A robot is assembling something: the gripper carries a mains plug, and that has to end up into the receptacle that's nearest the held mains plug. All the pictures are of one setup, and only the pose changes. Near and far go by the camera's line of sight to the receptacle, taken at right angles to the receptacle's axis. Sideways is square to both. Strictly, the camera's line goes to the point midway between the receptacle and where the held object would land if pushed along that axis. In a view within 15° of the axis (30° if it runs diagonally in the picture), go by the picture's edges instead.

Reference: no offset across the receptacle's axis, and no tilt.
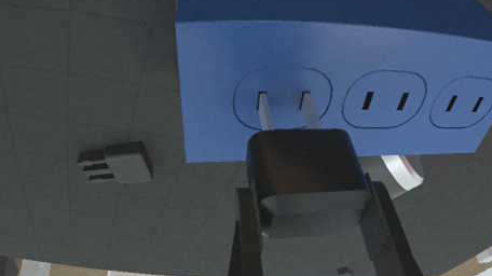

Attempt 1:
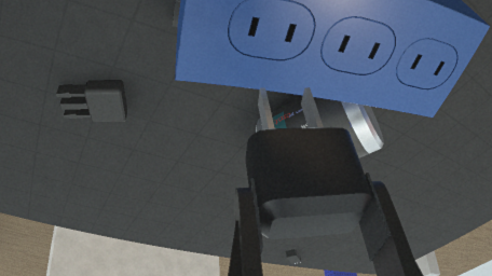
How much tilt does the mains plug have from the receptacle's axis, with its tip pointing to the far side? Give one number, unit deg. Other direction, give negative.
-3

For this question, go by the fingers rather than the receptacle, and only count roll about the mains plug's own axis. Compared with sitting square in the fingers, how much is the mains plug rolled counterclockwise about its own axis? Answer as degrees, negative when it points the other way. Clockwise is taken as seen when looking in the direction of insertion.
0

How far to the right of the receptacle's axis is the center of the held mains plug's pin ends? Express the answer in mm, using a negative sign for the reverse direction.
-3.1

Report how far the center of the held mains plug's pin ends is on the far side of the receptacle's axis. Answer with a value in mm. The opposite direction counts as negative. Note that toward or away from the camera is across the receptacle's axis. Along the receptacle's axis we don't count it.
5.4
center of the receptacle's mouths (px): (272,29)
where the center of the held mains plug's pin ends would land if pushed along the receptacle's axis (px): (268,45)
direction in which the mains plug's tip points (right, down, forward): [-0.05, -0.79, 0.61]
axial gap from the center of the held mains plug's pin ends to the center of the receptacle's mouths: 26.9 mm

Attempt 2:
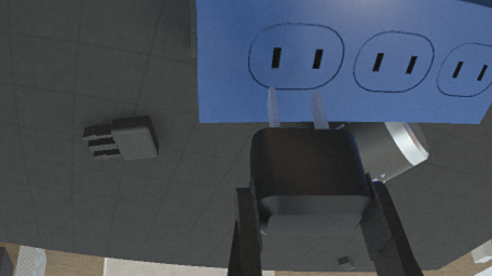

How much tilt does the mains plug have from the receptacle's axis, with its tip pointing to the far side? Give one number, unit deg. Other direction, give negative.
-2

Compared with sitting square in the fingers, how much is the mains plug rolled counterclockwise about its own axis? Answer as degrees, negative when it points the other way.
0

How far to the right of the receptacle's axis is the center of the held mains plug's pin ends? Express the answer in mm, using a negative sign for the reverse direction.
-5.0

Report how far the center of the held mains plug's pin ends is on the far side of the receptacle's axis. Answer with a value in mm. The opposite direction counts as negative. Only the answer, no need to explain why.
4.8
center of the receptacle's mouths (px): (297,58)
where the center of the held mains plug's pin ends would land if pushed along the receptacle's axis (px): (286,76)
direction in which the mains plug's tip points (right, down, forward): [0.03, -0.79, 0.61]
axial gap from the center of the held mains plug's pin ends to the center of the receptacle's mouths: 9.6 mm

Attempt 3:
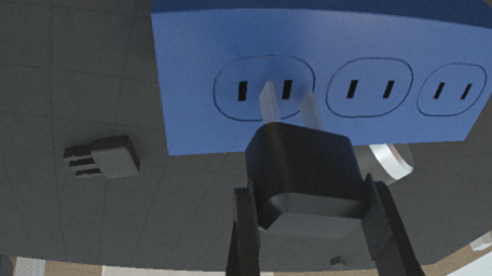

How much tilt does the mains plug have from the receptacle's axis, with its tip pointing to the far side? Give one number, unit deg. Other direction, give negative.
-3

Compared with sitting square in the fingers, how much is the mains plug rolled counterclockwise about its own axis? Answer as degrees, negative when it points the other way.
-17

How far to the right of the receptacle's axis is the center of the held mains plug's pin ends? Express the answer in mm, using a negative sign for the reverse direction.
5.4

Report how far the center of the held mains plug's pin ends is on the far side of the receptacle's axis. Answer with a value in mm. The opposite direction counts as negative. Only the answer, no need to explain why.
2.1
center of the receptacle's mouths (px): (265,90)
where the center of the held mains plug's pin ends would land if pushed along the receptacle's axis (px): (284,90)
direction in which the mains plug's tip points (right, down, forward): [-0.03, -0.81, 0.59]
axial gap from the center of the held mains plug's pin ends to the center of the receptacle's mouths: 1.3 mm

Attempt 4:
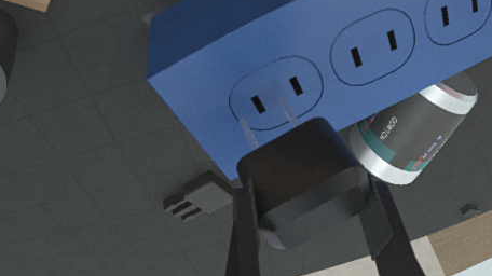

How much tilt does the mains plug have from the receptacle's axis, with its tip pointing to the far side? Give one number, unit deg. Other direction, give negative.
2

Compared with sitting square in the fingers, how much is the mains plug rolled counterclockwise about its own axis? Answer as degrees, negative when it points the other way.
28

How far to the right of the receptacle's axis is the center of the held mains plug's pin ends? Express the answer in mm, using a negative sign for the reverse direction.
-5.8

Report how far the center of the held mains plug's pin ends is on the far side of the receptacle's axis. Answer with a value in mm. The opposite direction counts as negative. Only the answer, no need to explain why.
0.9
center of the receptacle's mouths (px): (277,95)
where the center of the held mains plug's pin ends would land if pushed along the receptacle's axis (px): (260,104)
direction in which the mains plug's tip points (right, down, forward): [-0.19, -0.63, 0.75]
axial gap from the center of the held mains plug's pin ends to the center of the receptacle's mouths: 5.1 mm

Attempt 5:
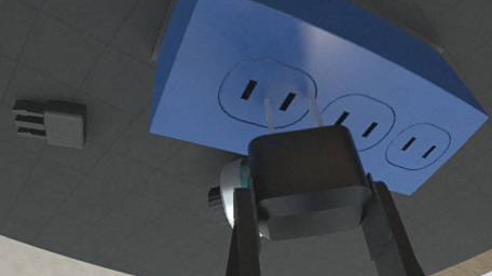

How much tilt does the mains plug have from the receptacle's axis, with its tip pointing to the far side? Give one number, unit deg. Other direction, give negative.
2

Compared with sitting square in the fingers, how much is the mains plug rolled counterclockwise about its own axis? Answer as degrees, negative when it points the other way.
12

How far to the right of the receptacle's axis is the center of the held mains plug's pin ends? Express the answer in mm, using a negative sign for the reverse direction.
5.2

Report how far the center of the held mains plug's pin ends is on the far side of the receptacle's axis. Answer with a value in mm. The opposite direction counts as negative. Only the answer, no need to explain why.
2.2
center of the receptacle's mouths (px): (268,96)
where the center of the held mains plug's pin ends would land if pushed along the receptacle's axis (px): (287,96)
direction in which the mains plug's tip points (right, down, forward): [0.01, -0.74, 0.68]
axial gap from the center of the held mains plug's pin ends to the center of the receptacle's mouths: 2.7 mm

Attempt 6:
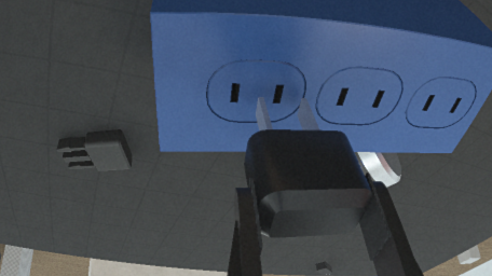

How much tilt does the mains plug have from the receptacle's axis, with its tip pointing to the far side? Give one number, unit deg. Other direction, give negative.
4

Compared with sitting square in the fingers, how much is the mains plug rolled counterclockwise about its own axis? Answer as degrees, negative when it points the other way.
-4

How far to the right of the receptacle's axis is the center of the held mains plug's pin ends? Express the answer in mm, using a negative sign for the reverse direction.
5.9

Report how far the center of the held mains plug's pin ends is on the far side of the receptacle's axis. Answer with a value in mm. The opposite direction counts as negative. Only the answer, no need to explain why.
3.9
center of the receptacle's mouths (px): (256,93)
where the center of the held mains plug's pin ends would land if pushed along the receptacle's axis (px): (278,98)
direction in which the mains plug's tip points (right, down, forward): [-0.05, -0.71, 0.70]
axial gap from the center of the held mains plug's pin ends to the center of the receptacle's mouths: 3.1 mm
